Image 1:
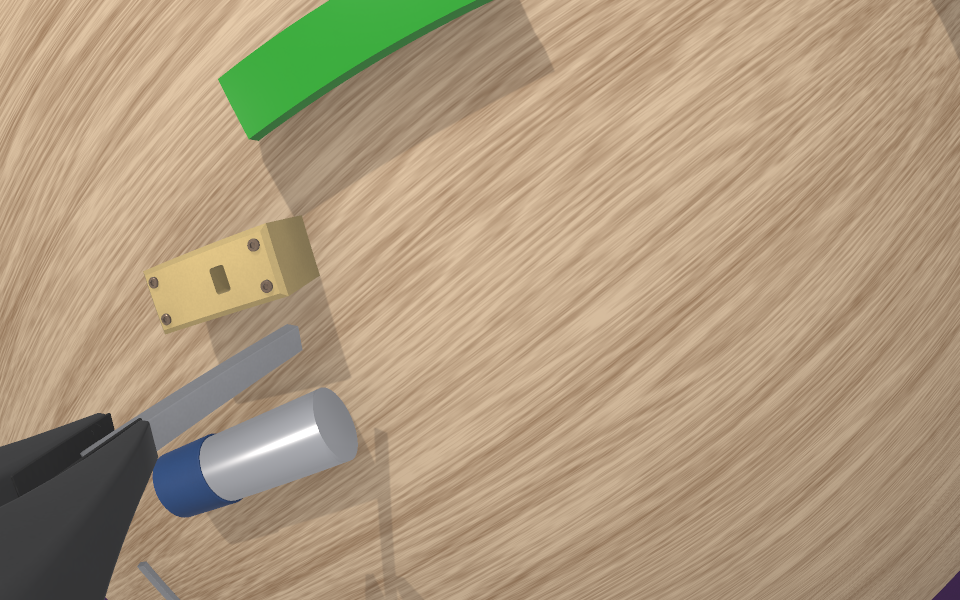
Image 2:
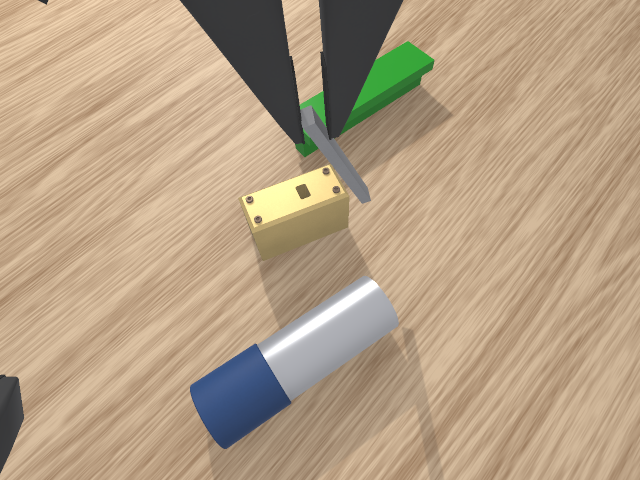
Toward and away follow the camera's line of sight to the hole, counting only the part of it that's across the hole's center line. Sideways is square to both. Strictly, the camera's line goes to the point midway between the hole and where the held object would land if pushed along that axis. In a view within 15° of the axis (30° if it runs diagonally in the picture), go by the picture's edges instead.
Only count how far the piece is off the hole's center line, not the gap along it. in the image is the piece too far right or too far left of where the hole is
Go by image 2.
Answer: too far right

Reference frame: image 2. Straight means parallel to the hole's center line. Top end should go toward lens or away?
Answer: away

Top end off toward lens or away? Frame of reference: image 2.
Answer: toward

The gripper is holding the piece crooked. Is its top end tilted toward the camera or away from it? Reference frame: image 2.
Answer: toward

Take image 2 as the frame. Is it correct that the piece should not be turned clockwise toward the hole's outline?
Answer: Yes

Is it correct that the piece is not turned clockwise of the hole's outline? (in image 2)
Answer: No

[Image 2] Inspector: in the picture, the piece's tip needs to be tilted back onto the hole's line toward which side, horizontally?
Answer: Left

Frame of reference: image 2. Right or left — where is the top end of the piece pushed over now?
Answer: It is pushed over to the left.

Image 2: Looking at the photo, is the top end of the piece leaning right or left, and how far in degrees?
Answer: Left, 20°

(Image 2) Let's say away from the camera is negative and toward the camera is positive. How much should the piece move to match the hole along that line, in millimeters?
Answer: -11.6 mm

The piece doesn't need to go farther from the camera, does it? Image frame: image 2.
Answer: Yes, it does.

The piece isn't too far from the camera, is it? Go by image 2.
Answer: No, it isn't.
